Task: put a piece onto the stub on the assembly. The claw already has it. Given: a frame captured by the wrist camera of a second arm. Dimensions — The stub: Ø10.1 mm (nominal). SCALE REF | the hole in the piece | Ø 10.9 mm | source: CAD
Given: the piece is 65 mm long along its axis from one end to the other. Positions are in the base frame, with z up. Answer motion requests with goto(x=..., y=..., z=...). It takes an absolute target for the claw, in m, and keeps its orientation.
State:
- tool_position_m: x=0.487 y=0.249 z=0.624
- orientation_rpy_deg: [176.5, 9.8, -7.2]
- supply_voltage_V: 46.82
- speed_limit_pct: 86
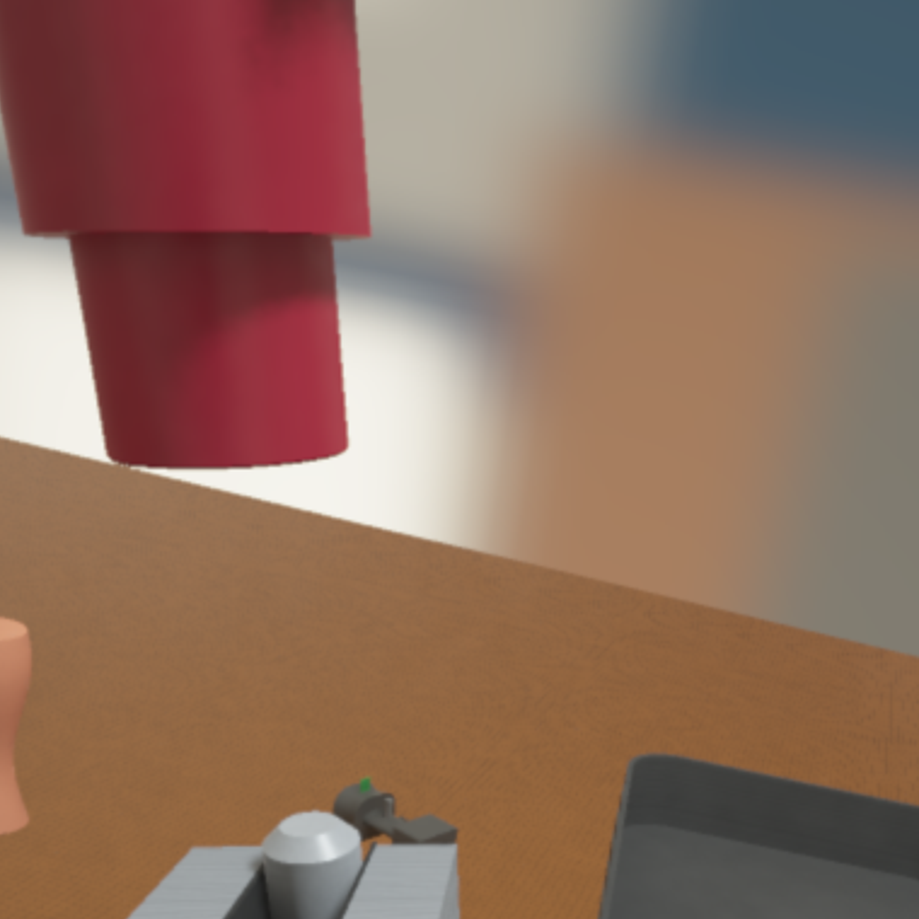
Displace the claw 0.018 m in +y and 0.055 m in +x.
goto(x=0.542, y=0.267, z=0.624)
